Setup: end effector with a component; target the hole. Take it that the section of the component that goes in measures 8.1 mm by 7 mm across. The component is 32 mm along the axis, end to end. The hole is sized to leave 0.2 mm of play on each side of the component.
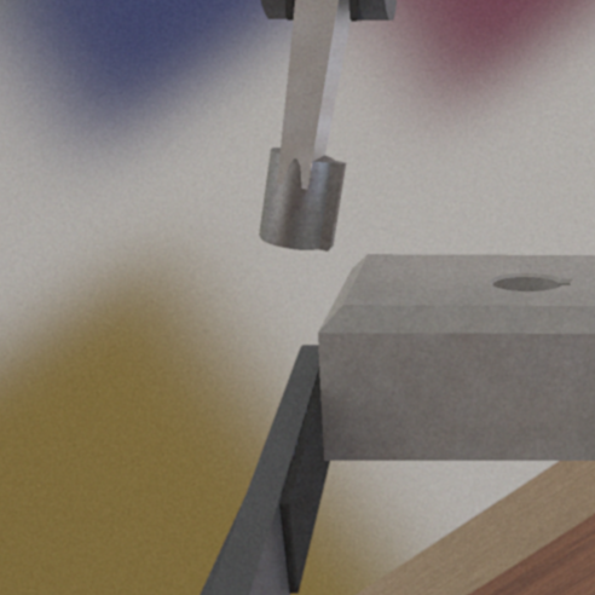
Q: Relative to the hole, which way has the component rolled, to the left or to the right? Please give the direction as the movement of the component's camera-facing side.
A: left

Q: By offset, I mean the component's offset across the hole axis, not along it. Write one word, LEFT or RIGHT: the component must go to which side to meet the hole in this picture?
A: RIGHT

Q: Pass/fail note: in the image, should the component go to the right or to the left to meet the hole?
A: To the right

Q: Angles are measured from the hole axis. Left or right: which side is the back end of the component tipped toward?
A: Right

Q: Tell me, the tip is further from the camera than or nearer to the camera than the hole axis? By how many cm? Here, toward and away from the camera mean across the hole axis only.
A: 0.7 cm further

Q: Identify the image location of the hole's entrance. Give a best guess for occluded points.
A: x=526, y=282

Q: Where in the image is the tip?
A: x=290, y=242

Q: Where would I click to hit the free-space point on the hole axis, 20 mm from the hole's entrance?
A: x=528, y=94

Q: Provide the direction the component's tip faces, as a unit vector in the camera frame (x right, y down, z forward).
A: [-0.20, 0.94, 0.29]

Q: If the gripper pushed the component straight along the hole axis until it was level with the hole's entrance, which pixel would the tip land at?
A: x=292, y=270

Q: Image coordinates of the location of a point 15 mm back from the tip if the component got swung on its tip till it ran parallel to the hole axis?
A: x=282, y=104

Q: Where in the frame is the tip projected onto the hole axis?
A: x=526, y=252
